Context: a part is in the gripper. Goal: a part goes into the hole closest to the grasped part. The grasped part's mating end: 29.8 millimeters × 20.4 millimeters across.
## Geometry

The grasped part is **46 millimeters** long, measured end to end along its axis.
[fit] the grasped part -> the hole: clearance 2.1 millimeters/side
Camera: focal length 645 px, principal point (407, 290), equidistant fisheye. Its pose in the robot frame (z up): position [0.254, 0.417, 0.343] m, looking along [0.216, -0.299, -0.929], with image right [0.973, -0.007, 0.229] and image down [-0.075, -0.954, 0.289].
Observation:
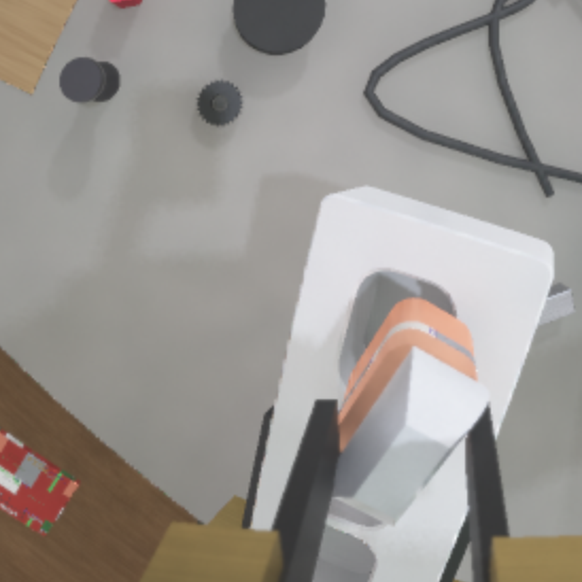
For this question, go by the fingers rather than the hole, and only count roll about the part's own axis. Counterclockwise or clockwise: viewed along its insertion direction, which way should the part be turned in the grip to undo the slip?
It should be turned counterclockwise in the grip.

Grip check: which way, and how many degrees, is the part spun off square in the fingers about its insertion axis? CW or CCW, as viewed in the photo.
CW 31.5°

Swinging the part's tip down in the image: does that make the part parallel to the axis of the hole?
yes

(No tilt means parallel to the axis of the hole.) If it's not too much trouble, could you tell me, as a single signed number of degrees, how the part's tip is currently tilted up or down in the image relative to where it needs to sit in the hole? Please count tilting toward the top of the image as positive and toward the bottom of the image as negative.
+5.5°

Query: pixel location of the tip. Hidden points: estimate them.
(409, 359)

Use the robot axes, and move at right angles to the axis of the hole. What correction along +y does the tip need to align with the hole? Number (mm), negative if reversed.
2

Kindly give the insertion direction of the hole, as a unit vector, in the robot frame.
[0.43, -0.07, -0.90]

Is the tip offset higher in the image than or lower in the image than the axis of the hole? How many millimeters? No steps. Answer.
lower, 2 mm

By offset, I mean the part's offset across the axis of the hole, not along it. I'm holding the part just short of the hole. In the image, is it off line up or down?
down

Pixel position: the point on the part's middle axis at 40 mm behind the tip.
(401, 453)

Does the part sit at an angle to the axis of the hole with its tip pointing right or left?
left

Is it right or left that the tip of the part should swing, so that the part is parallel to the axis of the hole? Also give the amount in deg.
right, 10.2°

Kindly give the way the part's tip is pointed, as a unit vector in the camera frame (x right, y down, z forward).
[0.04, -0.32, 0.95]

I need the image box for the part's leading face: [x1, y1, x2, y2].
[354, 299, 467, 415]

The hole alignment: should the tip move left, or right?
left

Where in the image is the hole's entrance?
(392, 343)

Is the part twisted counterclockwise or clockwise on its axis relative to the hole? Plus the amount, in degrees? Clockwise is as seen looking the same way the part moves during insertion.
clockwise, 16.2°

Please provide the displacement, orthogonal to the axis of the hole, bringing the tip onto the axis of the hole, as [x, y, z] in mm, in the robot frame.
[-4.9, 1.6, -2.5]

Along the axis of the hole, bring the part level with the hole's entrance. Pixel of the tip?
(415, 351)
